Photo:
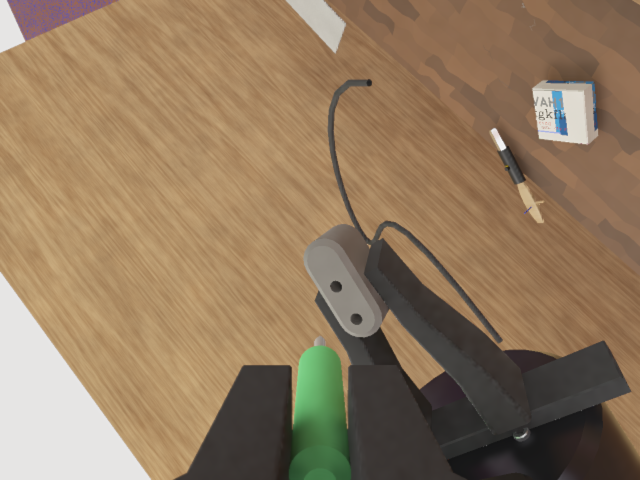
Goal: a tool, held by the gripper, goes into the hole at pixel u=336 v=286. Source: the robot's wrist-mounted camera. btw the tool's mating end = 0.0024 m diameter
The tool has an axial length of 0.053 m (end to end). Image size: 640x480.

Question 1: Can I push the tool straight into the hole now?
Not yet. Swing the tool's rear end 18° left and 3° down in the image, pivoting on its leading end. Shift the tool 4 mm left and 3 mm up in the image. Then guide it straight in.
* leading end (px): [320, 336]
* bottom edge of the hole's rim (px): [336, 292]
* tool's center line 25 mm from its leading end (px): [320, 385]
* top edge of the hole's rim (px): [336, 280]
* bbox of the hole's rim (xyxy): [330, 280, 342, 292]
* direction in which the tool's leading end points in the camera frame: [0.00, -0.18, 0.98]
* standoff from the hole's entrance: 26 mm
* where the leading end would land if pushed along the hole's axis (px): [349, 298]
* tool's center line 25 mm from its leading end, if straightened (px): [278, 389]
